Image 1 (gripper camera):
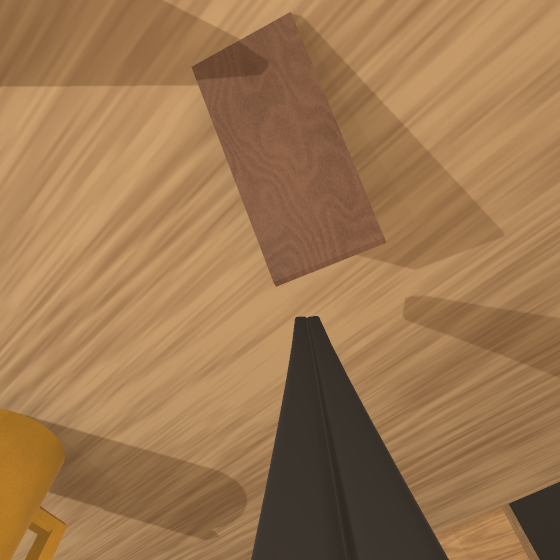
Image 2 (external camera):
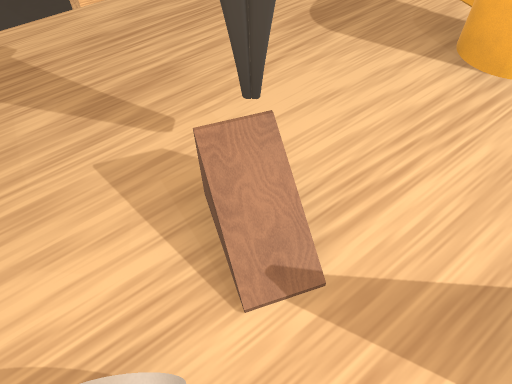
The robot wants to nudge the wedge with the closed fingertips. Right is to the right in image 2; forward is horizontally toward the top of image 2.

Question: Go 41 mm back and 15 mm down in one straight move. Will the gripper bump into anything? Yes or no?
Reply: Yes
